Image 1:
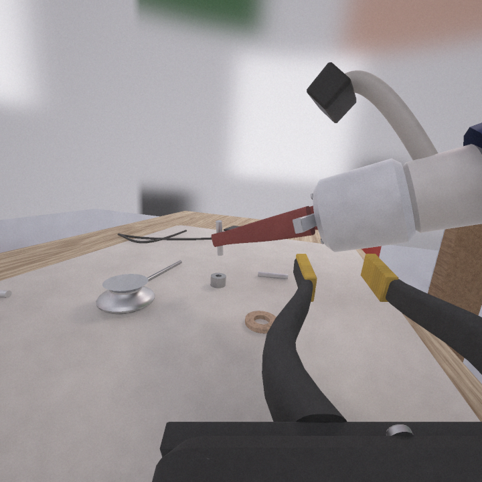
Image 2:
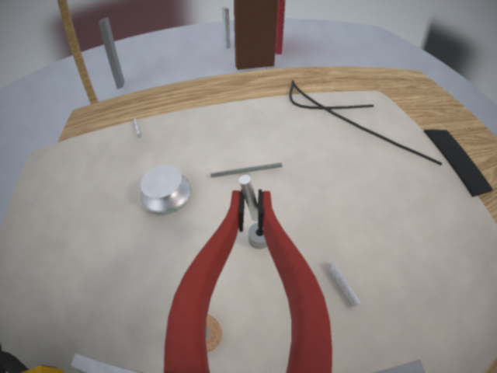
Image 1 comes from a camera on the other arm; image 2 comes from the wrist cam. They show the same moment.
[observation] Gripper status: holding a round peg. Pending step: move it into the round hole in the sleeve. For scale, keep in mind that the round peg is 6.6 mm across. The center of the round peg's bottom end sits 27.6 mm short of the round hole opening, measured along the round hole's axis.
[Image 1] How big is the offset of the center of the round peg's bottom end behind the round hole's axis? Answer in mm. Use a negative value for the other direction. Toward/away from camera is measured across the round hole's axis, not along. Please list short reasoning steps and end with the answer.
Image 1: lower end at (220, 254), round hole at (218, 275)
Image 2: lower end at (256, 216), round hole at (259, 232)
Let g be the gap along the axis, d the offset away from image 1's camera, and s the offset to the right in image 1
s ≈ 0.7 mm
In image 1 it looks 23.6 mm out along the axis: 0.92 g + 0.38 d = 23.6
In image 2 it looks -3.4 mm across the axis (right is positive): 0.77 d + 0.63 s = -3.4
Solving: g = 27.7 mm, d = -5.0 mm
Answer: -5.0
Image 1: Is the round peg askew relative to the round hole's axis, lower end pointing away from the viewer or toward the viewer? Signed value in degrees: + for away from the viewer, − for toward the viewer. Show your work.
If it were straight, the round peg would be seen about 72° from end-on
It's seen about 63° from end-on
Its rear end leans 72 - 63 = 9° toward the viewer, so its lower end points away from the viewer
Answer: +9
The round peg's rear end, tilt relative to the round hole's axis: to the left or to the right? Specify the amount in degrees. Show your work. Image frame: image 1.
Lower end at (220, 254)
30 mm back along its center line: (219, 229)
If it were straight, that would be at (221, 228)
The difference has a component of 2.7 px to the left
At about 0.93 px/mm, that's 2.7 / 0.93 = 2.9 mm
Its rear end leans asin(2.9 / 30) = 6° that way, so its lower end points to the right
Answer: Left, 6 deg
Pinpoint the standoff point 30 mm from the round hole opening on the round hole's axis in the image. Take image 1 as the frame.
(219, 251)
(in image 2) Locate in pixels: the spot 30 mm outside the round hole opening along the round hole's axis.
(261, 210)
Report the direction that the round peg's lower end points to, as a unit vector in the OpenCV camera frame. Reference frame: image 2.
[0.18, 0.62, 0.76]
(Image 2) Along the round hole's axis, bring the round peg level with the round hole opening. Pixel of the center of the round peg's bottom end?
(255, 236)
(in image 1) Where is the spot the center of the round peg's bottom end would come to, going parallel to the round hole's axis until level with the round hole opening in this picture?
(219, 277)
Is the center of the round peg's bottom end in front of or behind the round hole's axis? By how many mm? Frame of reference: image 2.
In front, 3.7 mm
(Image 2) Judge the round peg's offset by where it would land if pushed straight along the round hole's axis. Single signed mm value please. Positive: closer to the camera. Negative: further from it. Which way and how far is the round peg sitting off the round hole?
3.7
